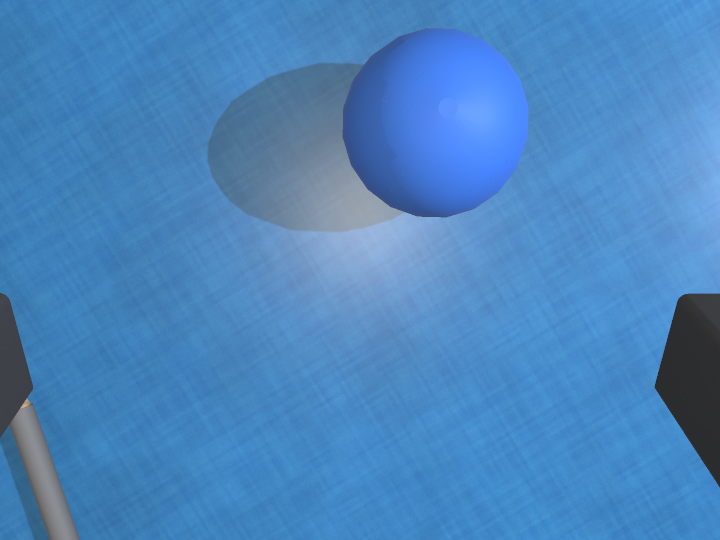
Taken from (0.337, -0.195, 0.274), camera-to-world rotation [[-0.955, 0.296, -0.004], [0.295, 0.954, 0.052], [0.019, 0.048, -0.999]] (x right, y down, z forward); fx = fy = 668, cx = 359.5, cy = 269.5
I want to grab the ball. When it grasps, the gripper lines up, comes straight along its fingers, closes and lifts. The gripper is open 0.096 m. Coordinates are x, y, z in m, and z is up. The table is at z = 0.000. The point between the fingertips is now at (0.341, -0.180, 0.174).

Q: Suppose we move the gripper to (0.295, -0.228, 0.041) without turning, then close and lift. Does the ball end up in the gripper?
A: Yes.

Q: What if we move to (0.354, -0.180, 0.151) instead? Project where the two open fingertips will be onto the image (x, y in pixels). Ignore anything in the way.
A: (16, 344) and (537, 344)

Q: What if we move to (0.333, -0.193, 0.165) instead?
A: (77, 240) and (665, 242)

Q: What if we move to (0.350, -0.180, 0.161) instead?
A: (15, 345) and (580, 344)

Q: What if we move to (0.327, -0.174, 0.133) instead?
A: (190, 319) and (642, 319)
